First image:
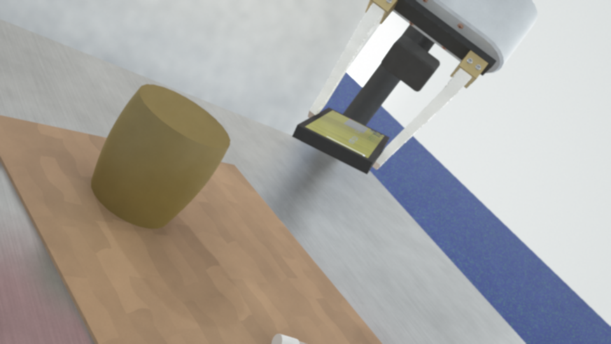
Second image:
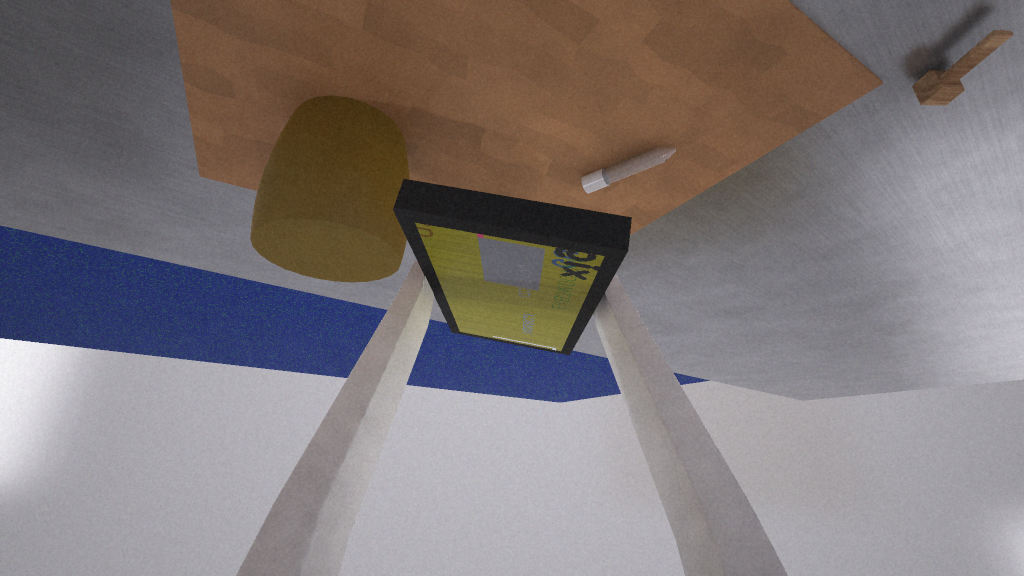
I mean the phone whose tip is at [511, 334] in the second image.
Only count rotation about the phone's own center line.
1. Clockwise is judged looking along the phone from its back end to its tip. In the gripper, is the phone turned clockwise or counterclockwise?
clockwise

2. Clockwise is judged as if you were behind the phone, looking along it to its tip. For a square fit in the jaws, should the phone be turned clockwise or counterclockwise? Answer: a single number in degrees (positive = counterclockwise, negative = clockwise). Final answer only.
11

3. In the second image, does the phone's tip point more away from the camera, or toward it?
away

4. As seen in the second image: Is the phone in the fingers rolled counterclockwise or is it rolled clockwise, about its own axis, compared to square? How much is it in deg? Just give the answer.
clockwise, 11°

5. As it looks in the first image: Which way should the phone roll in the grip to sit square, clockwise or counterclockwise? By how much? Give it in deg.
clockwise, 11°

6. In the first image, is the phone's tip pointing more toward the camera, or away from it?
toward
